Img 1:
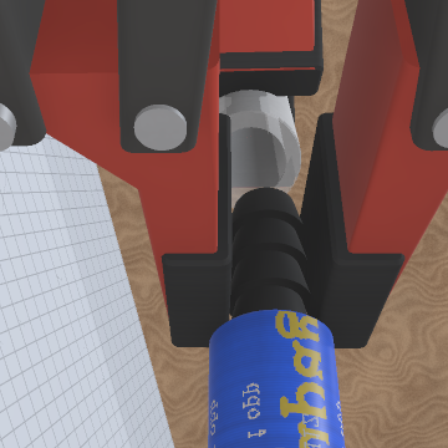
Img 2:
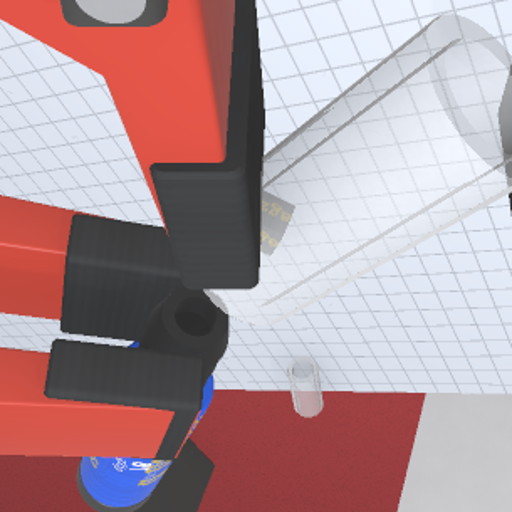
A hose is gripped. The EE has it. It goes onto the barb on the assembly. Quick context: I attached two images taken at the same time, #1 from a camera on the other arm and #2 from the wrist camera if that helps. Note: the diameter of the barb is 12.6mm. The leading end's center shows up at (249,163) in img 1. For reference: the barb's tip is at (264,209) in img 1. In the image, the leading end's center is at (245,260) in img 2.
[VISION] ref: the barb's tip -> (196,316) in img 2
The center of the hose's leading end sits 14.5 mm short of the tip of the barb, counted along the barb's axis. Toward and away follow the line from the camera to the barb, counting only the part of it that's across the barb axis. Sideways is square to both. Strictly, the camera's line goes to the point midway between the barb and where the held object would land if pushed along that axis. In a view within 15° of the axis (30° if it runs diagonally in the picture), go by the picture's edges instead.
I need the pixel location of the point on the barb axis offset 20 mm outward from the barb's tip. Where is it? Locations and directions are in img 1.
(260,127)
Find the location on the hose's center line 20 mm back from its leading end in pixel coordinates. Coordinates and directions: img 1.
(246,125)
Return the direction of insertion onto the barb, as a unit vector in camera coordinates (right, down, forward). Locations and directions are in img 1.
[-0.03, 0.86, -0.51]
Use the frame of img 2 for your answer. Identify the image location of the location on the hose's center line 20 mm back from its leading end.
(345,193)
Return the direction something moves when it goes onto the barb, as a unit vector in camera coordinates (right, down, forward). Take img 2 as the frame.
[-0.34, 0.44, 0.83]
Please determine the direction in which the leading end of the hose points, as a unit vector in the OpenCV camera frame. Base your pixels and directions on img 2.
[-0.64, 0.36, 0.68]
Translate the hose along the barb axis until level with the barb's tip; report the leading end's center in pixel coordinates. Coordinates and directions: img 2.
(220,308)
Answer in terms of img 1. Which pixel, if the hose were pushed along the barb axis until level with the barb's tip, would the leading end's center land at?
(251,224)
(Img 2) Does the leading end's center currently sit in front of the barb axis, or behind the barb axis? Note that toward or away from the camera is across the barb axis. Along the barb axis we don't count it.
Behind
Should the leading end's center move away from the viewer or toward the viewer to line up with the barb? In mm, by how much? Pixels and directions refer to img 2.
2.9 mm toward
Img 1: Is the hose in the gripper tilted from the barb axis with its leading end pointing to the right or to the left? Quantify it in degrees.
1° right
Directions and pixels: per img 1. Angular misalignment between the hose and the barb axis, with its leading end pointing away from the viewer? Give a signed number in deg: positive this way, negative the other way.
-20
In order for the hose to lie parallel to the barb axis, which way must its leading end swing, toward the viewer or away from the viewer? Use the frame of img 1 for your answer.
Away
